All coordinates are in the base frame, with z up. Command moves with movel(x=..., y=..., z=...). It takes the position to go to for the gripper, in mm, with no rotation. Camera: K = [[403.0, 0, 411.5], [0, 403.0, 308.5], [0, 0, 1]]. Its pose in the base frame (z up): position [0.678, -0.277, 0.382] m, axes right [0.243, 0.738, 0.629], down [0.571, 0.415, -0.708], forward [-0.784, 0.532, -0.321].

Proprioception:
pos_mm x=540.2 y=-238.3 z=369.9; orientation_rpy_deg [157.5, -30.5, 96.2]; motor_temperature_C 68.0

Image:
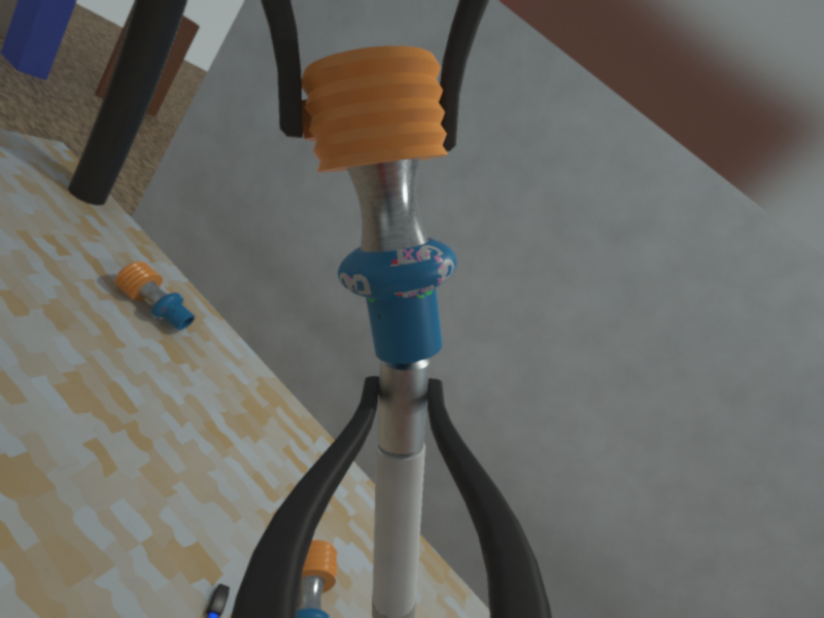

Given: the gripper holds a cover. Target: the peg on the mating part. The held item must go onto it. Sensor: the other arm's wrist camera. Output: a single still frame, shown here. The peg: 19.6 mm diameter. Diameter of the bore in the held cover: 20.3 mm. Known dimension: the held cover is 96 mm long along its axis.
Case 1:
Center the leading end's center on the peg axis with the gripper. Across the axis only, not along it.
movel(x=536.5, y=-238.0, z=368.6)
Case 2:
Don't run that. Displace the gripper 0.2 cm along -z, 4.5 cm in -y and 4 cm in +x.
movel(x=580.2, y=-283.3, z=367.9)
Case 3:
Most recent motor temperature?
68.0 C
